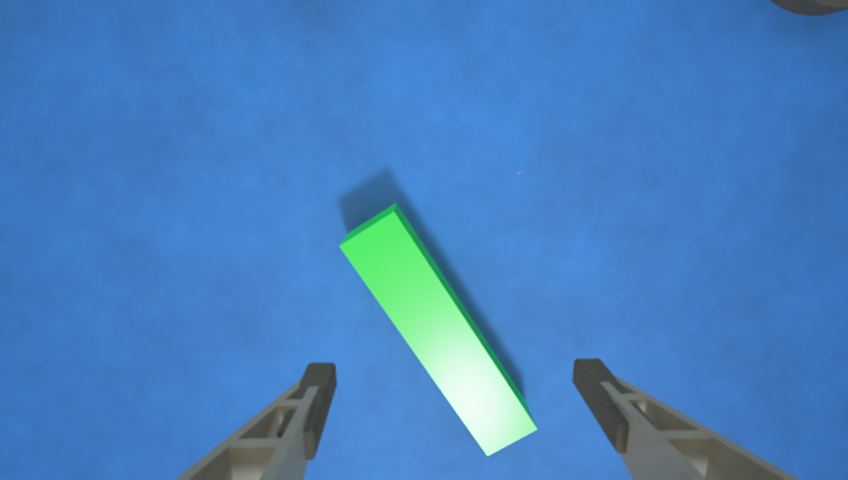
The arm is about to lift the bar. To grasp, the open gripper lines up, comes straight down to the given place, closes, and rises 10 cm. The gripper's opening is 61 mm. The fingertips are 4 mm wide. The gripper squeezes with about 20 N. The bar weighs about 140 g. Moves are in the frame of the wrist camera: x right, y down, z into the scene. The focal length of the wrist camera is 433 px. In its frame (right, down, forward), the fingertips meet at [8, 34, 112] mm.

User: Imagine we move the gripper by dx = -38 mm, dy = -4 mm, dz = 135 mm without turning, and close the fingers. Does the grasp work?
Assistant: No.
